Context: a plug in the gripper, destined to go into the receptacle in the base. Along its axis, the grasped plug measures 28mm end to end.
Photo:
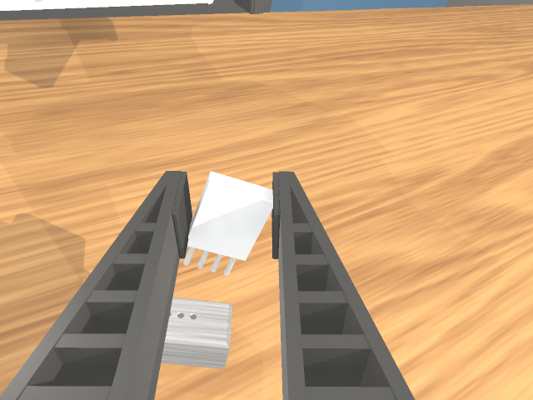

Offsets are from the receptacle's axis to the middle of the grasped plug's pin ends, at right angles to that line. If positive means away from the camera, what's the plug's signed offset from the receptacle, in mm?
+1.4 mm

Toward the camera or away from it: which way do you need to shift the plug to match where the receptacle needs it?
Toward

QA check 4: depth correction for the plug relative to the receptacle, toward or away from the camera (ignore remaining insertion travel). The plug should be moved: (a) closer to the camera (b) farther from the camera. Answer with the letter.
a

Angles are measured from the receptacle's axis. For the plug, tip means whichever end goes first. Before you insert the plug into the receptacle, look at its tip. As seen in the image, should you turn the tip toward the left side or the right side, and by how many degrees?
The right side, 11 degrees

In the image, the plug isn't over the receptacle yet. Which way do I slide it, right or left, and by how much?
Left, 6.9 mm

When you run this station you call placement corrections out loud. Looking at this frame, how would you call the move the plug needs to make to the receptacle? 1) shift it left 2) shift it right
1

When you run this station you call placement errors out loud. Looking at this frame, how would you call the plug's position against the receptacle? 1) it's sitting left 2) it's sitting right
2
